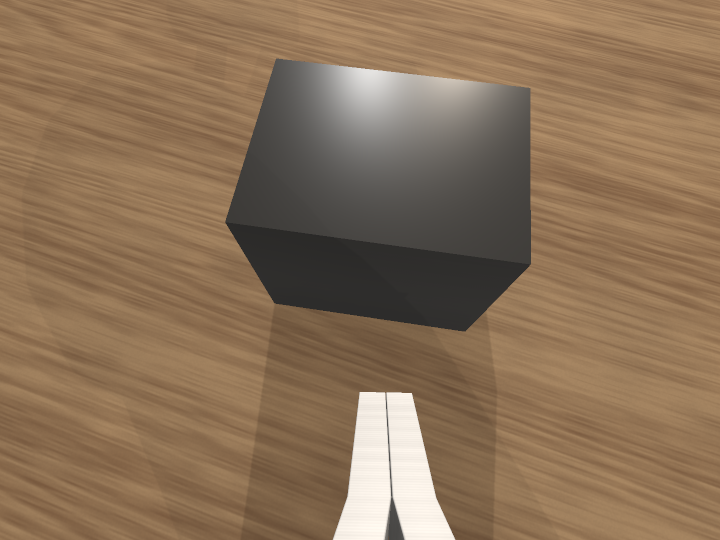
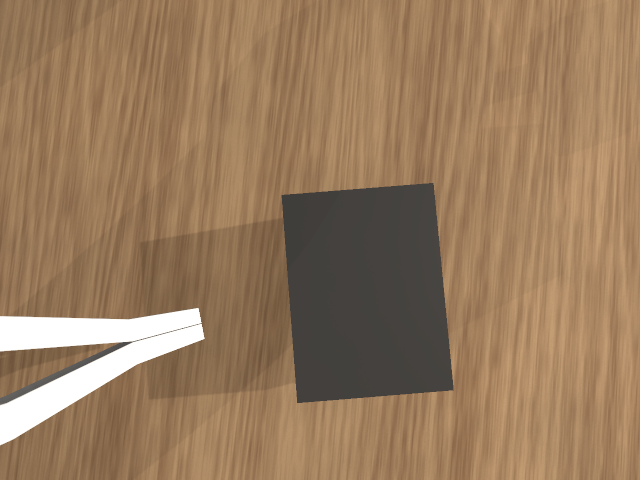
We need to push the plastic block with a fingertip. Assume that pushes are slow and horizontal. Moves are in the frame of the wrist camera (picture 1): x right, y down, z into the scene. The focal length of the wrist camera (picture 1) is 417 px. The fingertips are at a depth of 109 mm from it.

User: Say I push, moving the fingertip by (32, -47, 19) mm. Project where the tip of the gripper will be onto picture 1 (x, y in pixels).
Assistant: (484, 240)

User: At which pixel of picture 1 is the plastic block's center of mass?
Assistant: (382, 212)

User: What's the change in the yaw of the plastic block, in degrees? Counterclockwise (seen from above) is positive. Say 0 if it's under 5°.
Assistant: 18

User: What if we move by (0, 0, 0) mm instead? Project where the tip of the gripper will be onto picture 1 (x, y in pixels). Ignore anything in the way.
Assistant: (383, 415)

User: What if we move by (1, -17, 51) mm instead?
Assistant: (378, 324)

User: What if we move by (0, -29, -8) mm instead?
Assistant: (385, 307)

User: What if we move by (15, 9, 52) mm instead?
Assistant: (415, 391)

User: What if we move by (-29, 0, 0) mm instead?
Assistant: (271, 415)

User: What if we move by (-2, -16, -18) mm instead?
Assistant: (381, 370)

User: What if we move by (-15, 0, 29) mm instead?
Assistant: (332, 383)
